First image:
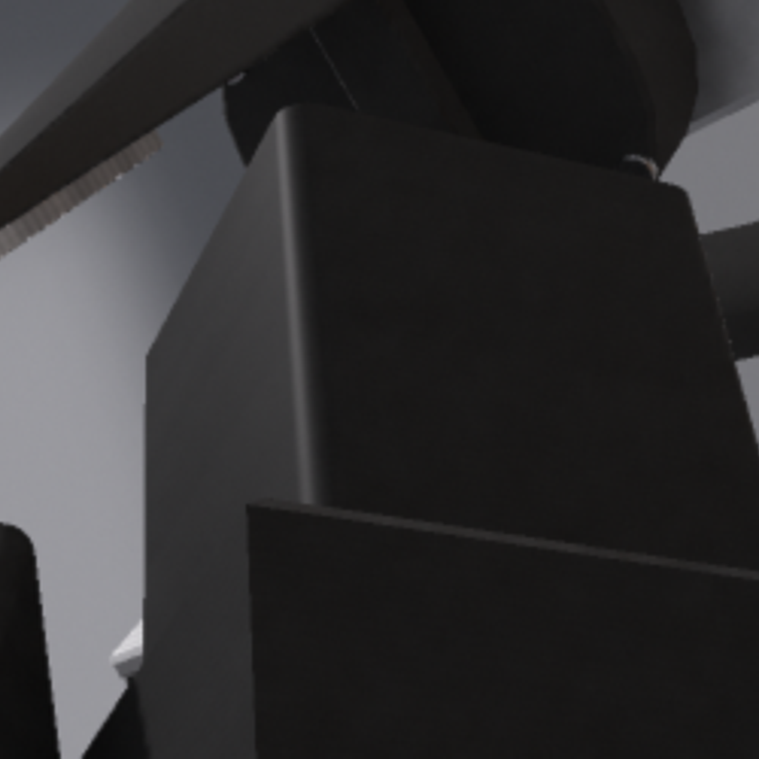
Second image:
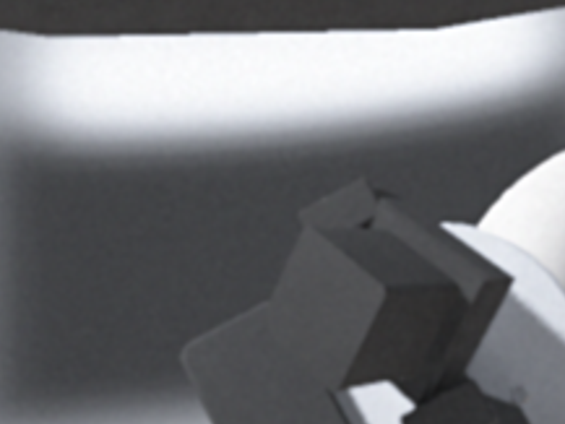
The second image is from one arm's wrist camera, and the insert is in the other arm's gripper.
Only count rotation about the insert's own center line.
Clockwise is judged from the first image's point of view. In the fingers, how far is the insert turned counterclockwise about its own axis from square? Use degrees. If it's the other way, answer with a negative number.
-26
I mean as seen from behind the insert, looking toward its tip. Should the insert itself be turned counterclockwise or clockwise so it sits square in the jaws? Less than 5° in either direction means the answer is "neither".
counterclockwise
